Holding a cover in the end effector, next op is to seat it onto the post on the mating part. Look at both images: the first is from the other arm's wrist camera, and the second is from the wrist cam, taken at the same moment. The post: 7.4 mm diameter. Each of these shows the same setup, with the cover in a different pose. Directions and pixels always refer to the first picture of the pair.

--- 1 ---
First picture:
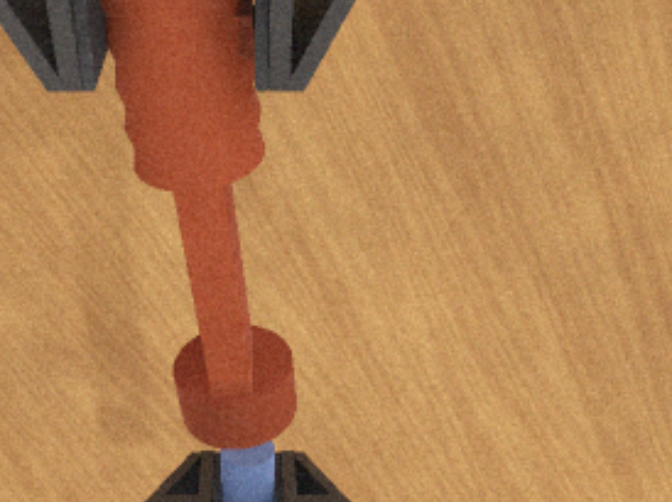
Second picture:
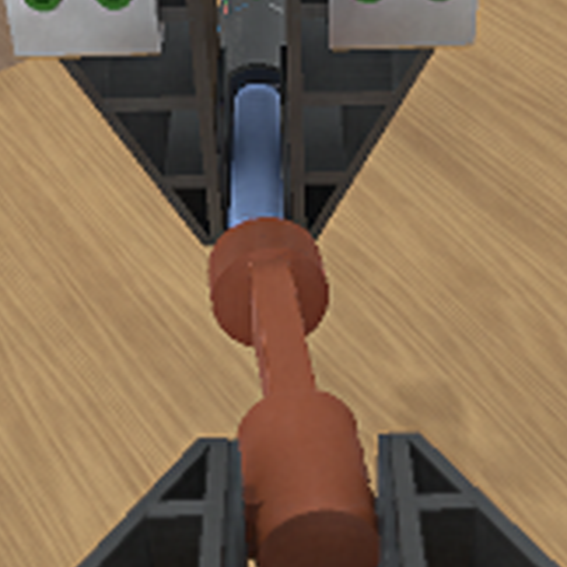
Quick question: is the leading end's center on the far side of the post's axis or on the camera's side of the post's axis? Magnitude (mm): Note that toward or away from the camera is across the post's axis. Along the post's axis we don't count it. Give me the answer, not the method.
Far side, 1.0 mm
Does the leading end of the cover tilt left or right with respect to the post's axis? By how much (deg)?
Right, 6°
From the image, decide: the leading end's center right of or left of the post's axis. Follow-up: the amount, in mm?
Left, 1.0 mm
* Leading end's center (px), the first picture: (239, 409)

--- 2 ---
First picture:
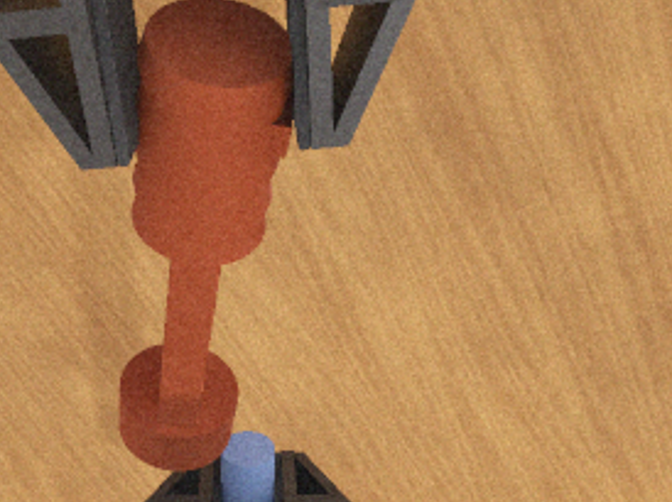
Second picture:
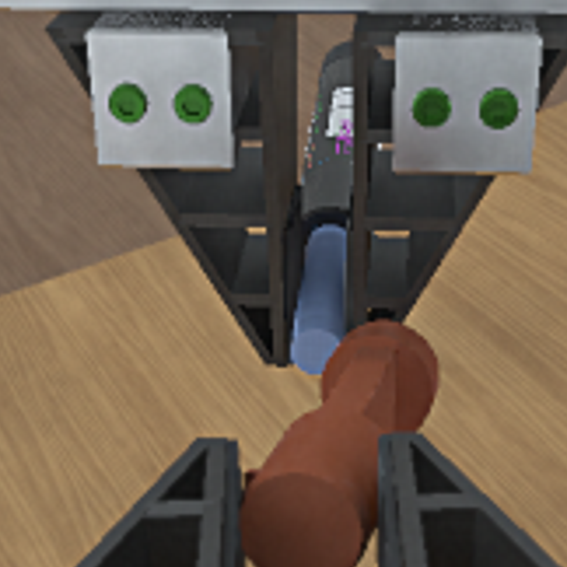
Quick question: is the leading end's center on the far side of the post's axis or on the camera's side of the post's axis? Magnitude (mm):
Far side, 1.8 mm
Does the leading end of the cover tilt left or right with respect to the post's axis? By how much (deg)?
Left, 7°
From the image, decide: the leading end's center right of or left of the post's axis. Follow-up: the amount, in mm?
Left, 9.6 mm
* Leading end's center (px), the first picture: (175, 425)
